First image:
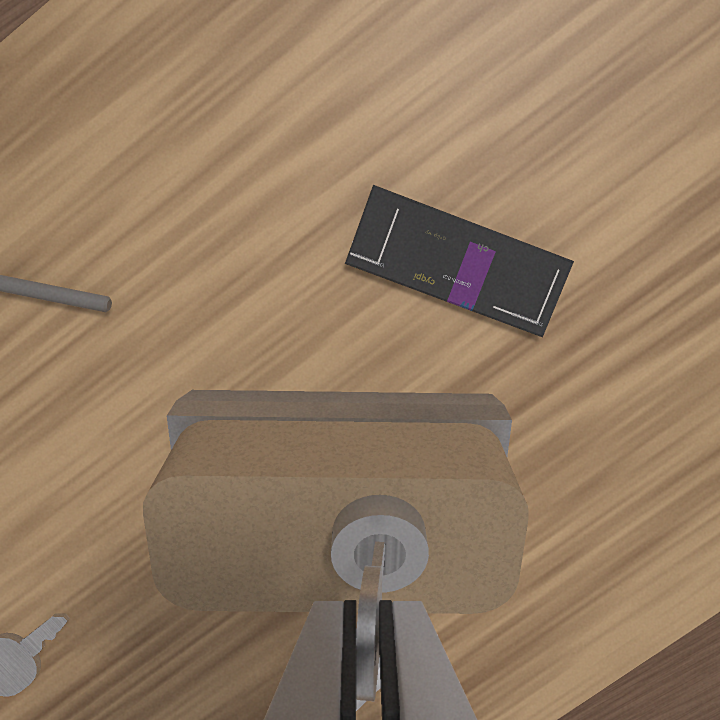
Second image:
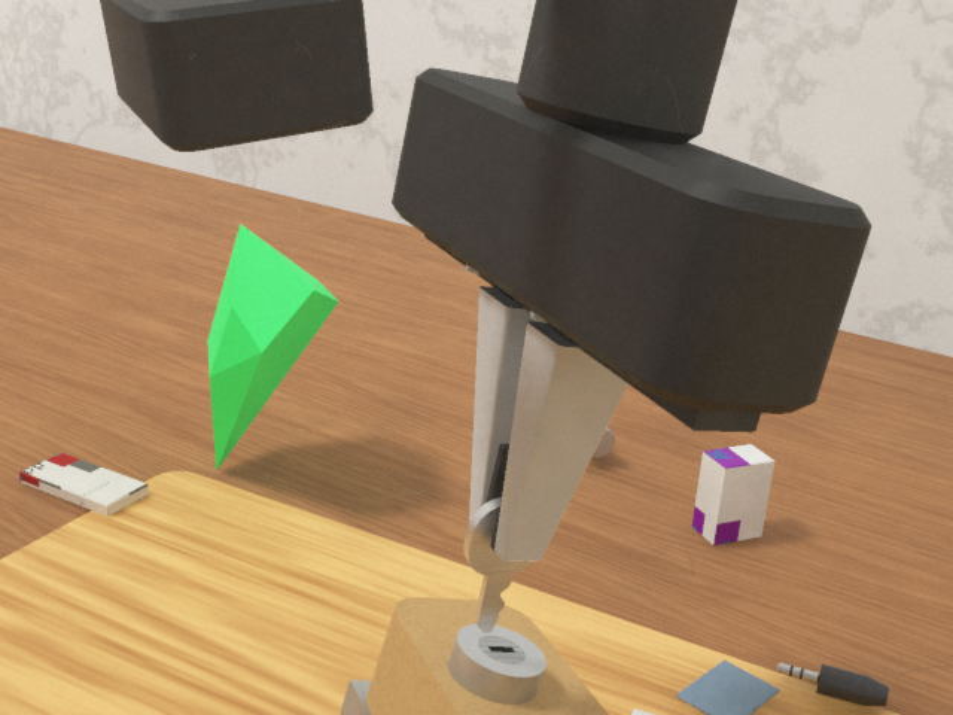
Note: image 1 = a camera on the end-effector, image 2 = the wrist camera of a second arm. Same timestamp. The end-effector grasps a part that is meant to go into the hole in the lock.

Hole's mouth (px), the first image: (379, 555)
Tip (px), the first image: (380, 549)
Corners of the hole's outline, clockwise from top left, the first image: (375, 543), (385, 543), (384, 566), (374, 566)
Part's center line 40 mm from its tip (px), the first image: (364, 668)
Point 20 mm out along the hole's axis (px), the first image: (382, 617)
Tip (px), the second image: (486, 630)
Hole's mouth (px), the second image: (501, 649)
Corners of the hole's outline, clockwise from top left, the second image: (487, 646), (511, 647), (516, 652), (491, 651)
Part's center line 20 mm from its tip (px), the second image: (500, 567)
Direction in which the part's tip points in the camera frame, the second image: [-0.17, 0.89, 0.42]
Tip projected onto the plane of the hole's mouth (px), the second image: (479, 649)
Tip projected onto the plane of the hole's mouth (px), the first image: (379, 533)
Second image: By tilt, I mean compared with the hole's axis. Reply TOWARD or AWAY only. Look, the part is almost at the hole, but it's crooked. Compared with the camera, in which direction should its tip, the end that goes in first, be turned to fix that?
TOWARD
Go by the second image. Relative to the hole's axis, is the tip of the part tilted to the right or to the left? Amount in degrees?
Right, 5 degrees
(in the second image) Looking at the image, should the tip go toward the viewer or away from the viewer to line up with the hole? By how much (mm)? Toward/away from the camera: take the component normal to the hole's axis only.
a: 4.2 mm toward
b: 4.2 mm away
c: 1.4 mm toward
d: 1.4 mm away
b
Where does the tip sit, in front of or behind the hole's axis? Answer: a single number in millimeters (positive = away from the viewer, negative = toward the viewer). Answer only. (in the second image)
-4.2
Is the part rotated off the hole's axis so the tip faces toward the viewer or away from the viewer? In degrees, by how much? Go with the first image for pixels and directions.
Away, 11 degrees
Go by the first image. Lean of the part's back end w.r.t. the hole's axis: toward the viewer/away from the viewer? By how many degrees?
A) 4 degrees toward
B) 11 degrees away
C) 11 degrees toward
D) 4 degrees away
C
